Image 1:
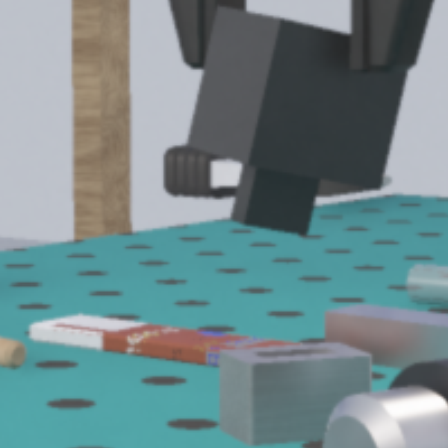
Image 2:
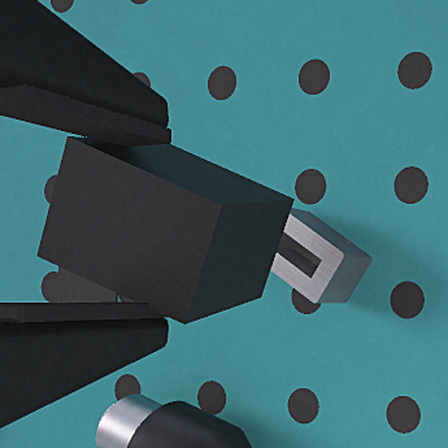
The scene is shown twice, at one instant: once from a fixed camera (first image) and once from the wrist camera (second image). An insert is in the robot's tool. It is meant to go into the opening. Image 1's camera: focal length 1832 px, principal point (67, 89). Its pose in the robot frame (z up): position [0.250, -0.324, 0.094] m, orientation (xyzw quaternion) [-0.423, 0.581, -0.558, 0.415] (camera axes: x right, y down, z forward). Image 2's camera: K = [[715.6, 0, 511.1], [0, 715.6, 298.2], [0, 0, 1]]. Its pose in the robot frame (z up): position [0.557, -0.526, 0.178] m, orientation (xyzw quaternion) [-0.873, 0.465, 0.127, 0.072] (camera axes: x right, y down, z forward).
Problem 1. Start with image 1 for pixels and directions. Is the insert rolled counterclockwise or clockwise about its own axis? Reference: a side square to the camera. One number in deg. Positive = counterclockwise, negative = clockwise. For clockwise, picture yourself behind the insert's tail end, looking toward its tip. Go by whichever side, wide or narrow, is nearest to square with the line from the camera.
34
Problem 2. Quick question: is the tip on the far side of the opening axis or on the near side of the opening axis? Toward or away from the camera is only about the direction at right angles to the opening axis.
Far side
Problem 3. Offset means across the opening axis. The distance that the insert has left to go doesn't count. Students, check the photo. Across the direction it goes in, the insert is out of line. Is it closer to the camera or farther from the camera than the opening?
Farther
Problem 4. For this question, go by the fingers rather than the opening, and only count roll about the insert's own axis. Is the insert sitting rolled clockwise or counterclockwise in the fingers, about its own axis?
Clockwise
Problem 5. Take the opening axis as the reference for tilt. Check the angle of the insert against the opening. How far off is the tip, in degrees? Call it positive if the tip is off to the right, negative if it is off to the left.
-13°
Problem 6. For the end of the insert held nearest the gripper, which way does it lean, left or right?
right
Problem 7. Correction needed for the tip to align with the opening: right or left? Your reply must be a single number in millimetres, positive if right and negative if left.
4
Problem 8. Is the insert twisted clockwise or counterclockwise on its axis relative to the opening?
Counterclockwise
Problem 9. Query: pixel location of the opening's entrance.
(294, 352)
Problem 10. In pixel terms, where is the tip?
(268, 228)
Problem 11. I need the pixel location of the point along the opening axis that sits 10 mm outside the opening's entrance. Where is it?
(294, 289)
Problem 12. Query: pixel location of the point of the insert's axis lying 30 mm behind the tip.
(310, 46)
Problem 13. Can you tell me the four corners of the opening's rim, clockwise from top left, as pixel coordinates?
(251, 352), (325, 347), (338, 352), (262, 357)
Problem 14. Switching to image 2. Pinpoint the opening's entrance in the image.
(295, 253)
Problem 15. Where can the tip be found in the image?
(243, 217)
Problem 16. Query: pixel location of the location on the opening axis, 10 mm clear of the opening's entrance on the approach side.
(266, 249)
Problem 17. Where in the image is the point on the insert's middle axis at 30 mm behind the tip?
(140, 229)
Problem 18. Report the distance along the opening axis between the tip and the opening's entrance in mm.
19 mm
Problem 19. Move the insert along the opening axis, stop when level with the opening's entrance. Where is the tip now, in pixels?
(300, 227)
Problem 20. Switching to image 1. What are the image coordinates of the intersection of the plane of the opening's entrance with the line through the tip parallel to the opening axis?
(269, 347)
